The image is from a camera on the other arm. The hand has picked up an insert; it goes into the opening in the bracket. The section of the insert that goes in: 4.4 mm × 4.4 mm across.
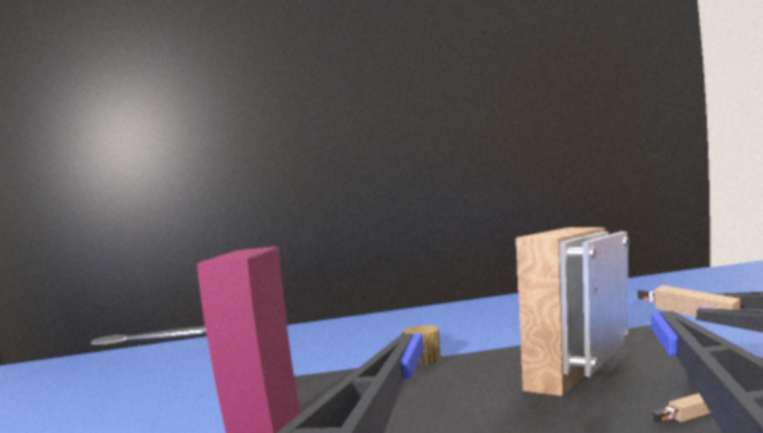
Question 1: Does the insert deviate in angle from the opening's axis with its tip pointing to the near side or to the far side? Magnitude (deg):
Far side, 24°
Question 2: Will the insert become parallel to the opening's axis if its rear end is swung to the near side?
No
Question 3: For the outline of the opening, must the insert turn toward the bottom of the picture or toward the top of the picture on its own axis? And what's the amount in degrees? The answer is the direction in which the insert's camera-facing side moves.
Unclear from this view: somewhere between 26° up and 42° down. I'd look again from closer, or from another side.
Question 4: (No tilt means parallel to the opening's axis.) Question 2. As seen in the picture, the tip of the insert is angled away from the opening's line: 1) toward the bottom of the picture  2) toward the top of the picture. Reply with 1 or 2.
2
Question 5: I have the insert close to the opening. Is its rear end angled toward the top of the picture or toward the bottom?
Bottom
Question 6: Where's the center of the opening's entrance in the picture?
[596, 289]
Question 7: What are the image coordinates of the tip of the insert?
[639, 293]
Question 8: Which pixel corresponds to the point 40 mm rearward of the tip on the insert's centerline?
[709, 306]
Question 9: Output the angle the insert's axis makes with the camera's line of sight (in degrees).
52°
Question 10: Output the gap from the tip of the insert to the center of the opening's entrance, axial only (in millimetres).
23 mm
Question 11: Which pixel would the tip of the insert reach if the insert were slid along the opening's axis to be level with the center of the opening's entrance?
[595, 291]
